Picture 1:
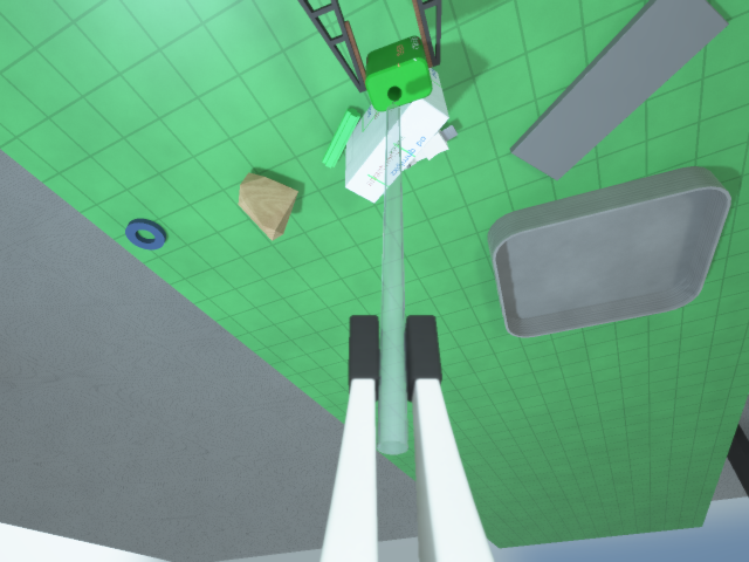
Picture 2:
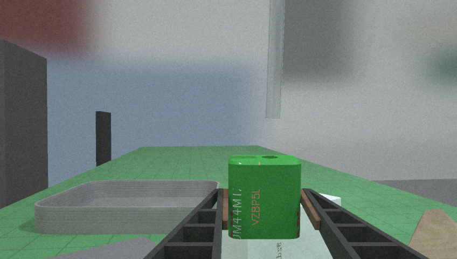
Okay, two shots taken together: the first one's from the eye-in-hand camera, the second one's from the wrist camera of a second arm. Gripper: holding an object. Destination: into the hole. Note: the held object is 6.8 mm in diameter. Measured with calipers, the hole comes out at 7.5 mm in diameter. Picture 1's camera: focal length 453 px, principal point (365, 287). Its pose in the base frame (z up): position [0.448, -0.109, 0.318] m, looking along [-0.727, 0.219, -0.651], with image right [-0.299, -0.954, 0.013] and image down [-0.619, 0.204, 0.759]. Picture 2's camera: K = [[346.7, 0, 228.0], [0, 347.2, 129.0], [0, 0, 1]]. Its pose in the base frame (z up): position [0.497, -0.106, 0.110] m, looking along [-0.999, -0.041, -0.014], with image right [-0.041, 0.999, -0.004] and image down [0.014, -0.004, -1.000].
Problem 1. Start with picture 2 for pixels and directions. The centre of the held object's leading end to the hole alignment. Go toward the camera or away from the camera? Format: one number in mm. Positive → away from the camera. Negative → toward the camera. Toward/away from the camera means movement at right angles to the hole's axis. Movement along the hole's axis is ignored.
-1
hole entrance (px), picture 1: (394, 93)
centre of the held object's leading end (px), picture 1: (393, 110)
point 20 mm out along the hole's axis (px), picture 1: (395, 111)
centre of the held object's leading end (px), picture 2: (272, 118)
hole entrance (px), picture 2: (269, 157)
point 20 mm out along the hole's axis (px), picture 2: (270, 113)
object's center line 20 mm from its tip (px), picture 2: (274, 73)
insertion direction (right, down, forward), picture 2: [0.00, 1.00, 0.09]
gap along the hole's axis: 18 mm
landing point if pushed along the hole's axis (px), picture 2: (272, 156)
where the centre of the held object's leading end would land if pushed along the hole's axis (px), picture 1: (392, 95)

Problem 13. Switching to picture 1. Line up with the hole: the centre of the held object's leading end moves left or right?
right
